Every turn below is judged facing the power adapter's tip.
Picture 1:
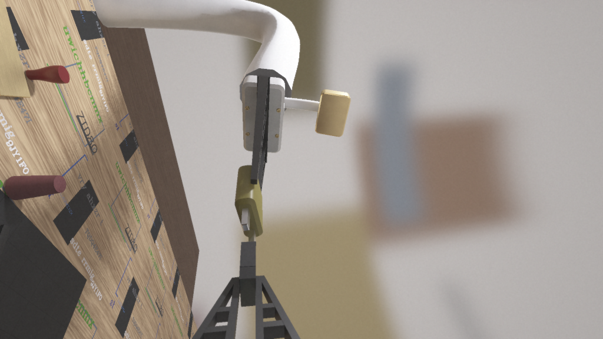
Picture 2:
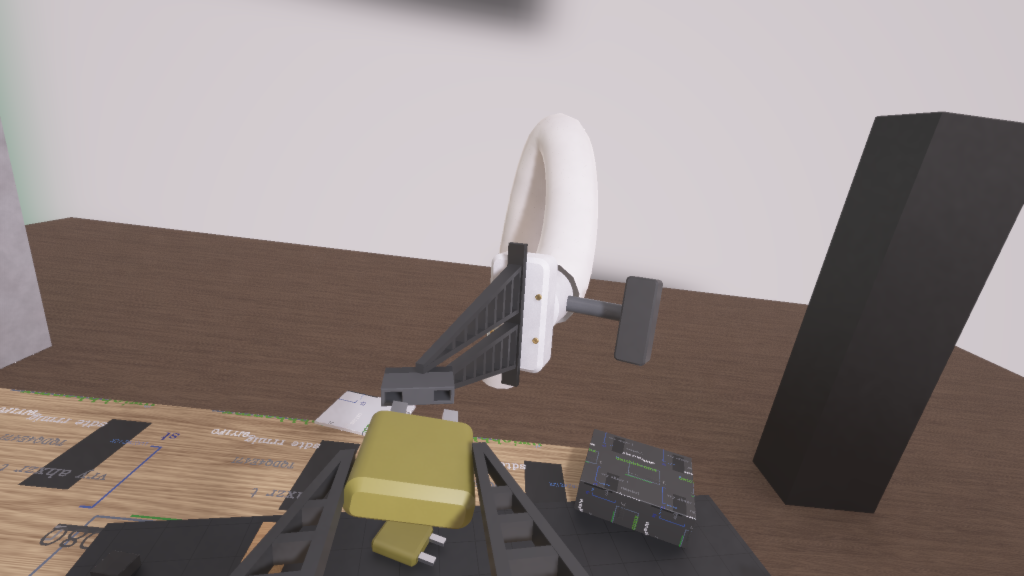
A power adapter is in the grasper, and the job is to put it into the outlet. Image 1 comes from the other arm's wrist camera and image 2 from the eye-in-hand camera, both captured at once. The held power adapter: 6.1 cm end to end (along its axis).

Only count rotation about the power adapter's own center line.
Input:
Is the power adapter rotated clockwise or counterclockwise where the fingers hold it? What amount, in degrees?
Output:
11° counterclockwise
